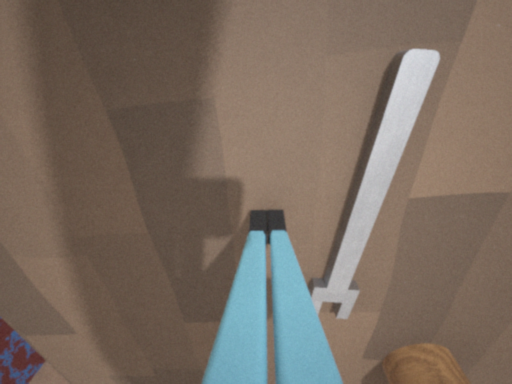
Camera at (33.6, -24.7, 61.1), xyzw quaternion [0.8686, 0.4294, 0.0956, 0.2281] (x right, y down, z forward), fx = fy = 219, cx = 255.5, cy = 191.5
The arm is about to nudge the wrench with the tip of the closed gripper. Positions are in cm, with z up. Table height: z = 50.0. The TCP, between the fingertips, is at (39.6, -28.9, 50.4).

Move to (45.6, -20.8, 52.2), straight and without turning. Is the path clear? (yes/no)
yes

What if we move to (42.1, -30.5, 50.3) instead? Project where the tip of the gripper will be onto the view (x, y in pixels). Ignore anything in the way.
(269, 250)
